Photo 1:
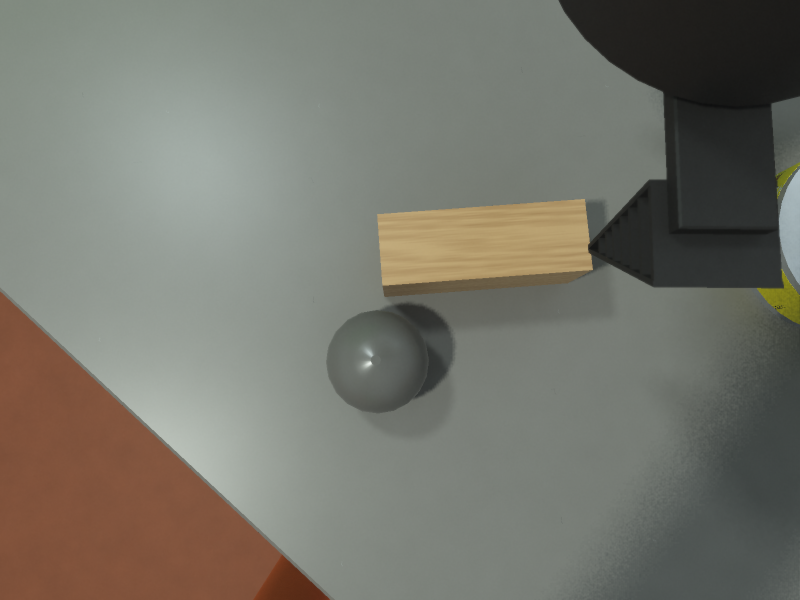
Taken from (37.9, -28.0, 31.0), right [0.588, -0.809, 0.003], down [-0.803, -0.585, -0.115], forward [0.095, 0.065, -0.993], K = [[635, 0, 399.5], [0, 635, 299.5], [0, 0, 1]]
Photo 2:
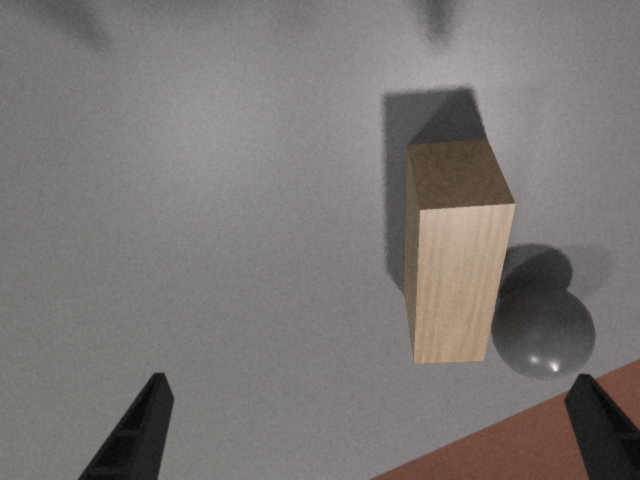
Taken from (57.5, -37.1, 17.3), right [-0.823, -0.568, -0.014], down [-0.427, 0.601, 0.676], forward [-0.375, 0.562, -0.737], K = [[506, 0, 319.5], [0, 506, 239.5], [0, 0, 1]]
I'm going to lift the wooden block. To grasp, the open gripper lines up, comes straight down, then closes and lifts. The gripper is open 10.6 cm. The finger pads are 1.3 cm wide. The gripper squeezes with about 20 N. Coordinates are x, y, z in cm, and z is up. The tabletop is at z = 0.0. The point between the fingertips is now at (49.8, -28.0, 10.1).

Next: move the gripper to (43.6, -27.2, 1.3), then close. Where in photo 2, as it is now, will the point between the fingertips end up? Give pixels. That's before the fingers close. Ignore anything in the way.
(454, 263)

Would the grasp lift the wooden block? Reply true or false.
true

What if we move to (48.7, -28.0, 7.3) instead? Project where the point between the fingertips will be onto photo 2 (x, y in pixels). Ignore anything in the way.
(391, 319)

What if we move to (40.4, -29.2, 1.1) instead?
(536, 263)

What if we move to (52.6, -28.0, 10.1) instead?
(275, 349)

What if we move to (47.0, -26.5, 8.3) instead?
(404, 385)

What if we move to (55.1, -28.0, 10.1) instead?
(180, 310)

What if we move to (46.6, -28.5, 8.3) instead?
(456, 361)

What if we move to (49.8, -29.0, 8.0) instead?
(383, 307)

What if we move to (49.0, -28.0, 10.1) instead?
(390, 395)
